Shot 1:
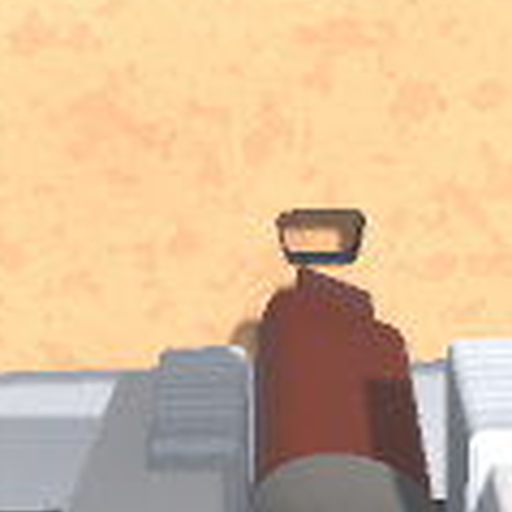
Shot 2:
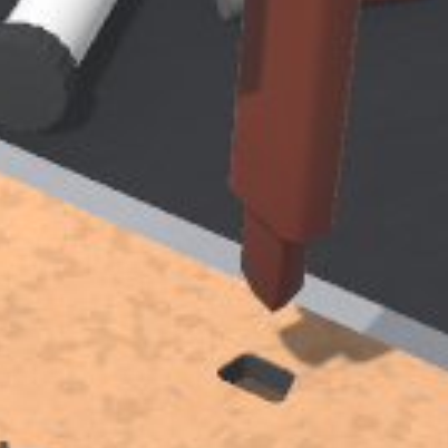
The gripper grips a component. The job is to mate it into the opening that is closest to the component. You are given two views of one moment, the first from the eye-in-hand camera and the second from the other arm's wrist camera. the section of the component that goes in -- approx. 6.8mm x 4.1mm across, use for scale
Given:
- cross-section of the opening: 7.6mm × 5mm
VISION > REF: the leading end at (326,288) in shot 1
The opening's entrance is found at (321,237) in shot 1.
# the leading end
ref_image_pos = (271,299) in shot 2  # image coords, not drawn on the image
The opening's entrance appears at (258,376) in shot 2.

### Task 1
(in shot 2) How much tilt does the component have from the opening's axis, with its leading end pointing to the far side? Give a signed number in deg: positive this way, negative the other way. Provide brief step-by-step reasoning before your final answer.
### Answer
Leading end at (271,299)
30 mm back along its center line: (295,49)
If it were straight, that would be at (292,49)
The difference has a component of 0.6 px to the far side
At about 5.97 px/mm, that's 0.6 / 5.97 = 0.1 mm
Its rear end leans asin(0.1 / 30) = 0° that way
Final answer: 0
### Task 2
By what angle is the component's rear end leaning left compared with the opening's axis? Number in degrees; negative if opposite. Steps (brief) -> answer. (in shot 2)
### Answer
Leading end at (271,299)
30 mm back along its center line: (295,49)
If it were straight, that would be at (292,49)
The difference has a component of 3.6 px right
At about 10.89 px/mm, that's 3.6 / 10.89 = 0.3 mm
Its rear end leans asin(0.3 / 30) = 1° that way, so its leading end points left
Final answer: -1
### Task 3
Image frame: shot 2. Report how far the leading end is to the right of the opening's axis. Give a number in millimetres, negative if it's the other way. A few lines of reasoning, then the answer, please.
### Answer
Leading end at (271,299), opening at (258,376)
Gap along the axis ≈ 9.3 mm
Pushed straight in, it lands at (265,367)
Its miss has a component of 6.3 px right
Scale that way ≈ 9.57 px/mm
Offset = 6.3 / 9.57 = 0.7 mm
Final answer: 0.7
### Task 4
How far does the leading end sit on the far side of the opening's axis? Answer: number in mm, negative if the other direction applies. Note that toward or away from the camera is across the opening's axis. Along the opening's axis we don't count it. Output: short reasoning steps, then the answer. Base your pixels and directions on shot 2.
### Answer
Shot 2: leading end at (271,299), opening at (258,376)
Shot 1: leading end at (326,288), opening at (321,237)
Let g be the gap along the axis, d the offset away from shot 2's camera, and s the offset to the right in shot 2
s ≈ 0.7 mm
In shot 2 it looks 7.9 mm out along the axis: 0.74 g + 0.67 d = 7.9
In shot 1 it looks 4.4 mm out along the axis: 0.31 g + 0.87 d + 0.38 s = 4.4
Solving: g = 9.4 mm, d = 1.4 mm
Final answer: 1.4
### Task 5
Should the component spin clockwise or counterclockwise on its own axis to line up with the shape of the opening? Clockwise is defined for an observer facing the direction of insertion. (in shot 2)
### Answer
counterclockwise
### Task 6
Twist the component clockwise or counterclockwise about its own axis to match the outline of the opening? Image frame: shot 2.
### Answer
counterclockwise
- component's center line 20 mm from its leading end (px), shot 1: (333,378)
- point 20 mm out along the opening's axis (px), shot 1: (329,314)
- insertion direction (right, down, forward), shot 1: [0.00, -0.40, 0.92]
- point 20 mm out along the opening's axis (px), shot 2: (271,224)
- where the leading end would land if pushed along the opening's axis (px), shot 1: (322,254)
